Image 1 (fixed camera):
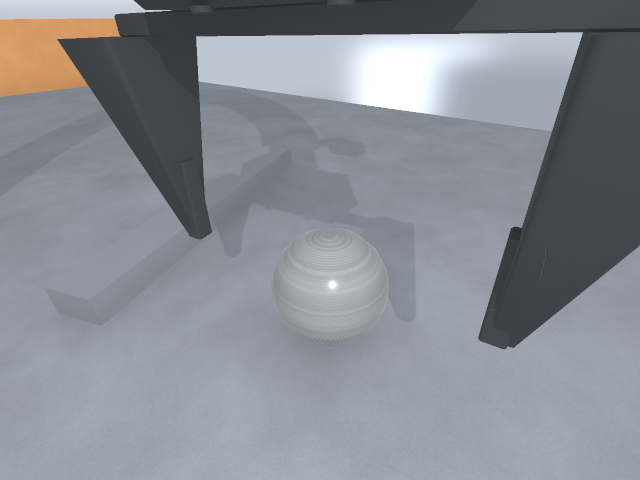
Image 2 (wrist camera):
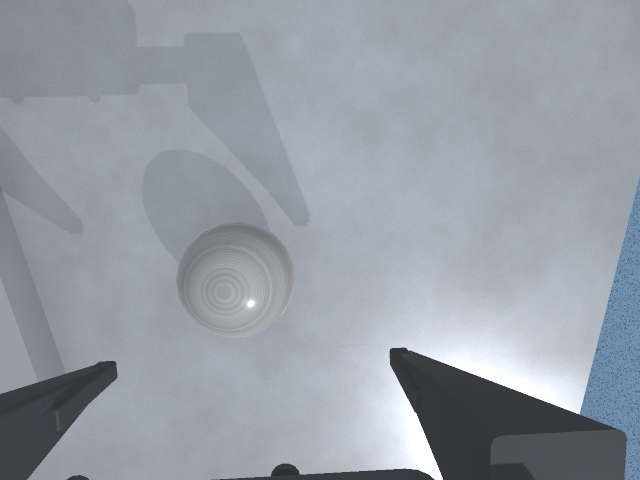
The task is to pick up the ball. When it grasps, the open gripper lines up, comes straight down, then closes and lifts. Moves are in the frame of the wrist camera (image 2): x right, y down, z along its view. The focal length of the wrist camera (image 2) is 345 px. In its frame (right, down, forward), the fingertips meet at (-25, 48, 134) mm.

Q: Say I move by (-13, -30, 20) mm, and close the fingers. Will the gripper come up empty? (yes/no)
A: no
